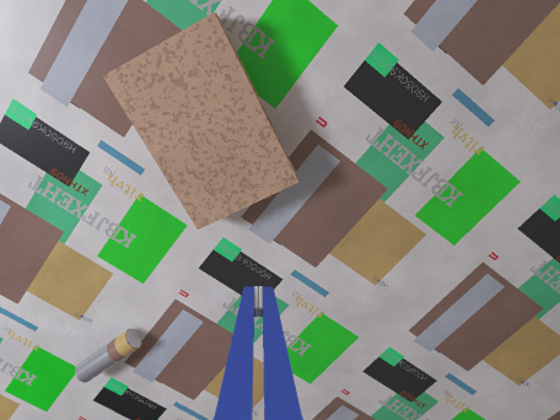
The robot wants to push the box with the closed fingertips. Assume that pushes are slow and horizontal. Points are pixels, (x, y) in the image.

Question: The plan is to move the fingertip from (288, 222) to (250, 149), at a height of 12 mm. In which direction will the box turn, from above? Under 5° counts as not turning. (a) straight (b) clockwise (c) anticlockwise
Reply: c
